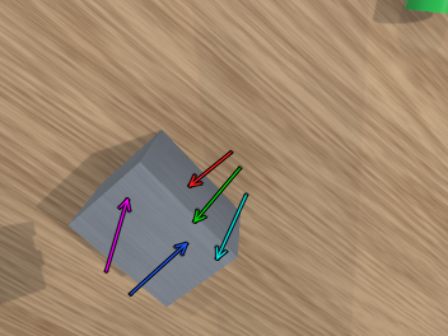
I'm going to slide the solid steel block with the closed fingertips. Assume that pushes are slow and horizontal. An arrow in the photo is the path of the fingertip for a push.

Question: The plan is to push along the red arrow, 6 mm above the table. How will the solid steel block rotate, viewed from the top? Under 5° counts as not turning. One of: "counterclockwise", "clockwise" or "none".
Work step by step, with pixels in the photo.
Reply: The push goes from [231, 152] to [190, 185].
In the photo, it goes mostly left.
The center of mass is at [164, 217]. Projected to the push's height, it's at [170, 201].
The push's line passes through the center of mass.
Pushing left, through the center of mass, slides it with almost no turn.
Answer: none
